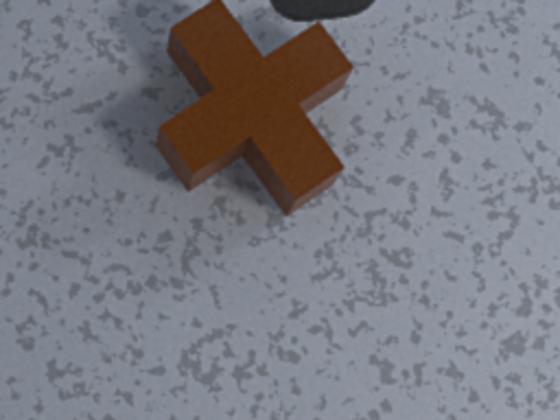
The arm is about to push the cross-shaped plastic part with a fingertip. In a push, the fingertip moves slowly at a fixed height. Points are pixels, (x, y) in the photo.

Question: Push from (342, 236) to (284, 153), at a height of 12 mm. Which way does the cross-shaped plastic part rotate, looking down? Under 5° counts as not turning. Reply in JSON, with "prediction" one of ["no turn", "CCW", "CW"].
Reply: {"prediction": "no turn"}
